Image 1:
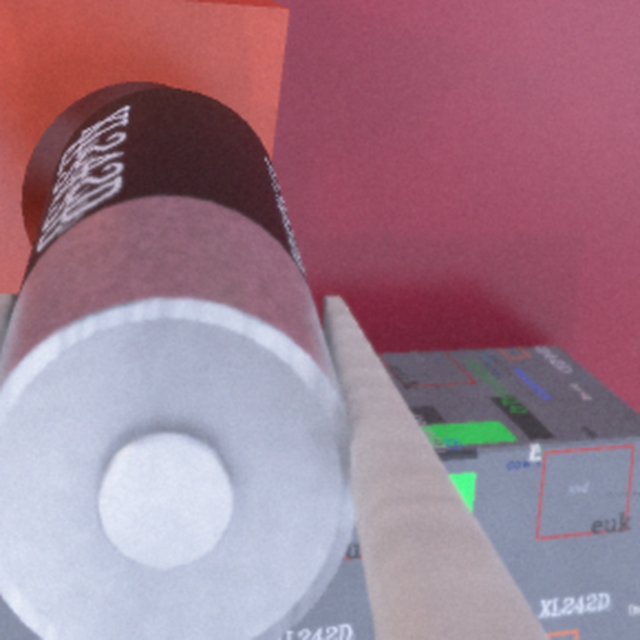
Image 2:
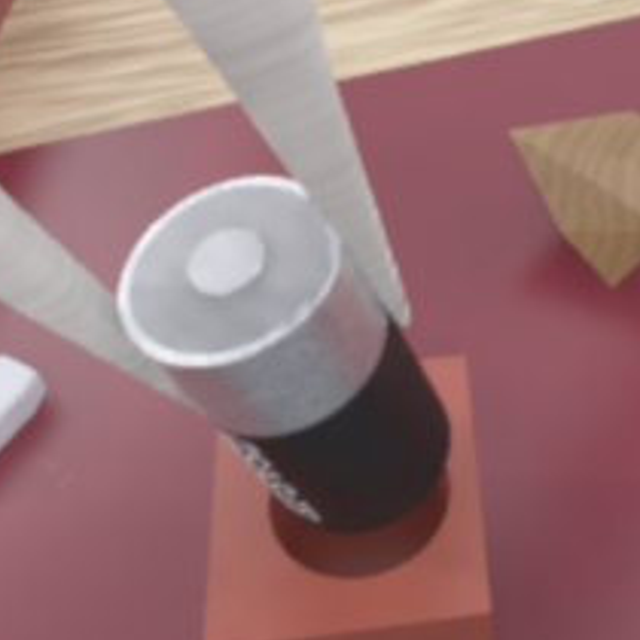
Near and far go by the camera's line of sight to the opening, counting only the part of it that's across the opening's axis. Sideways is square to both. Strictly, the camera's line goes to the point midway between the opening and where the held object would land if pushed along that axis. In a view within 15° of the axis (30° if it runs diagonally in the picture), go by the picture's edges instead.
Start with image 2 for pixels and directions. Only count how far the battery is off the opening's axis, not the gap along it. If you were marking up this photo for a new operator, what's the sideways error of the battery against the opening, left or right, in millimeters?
Right, 2.6 mm
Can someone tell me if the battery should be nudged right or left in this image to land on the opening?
It should be nudged left.
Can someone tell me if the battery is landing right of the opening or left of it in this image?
It's landing right of it.
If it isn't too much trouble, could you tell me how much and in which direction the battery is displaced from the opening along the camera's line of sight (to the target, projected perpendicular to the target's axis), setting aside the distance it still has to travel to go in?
2.5 mm away from the camera
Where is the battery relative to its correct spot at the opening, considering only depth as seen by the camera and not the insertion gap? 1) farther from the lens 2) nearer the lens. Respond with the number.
1
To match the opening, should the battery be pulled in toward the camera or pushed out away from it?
Pulled in
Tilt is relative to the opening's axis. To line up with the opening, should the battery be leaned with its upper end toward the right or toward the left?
Its upper end should be leaned toward the right.
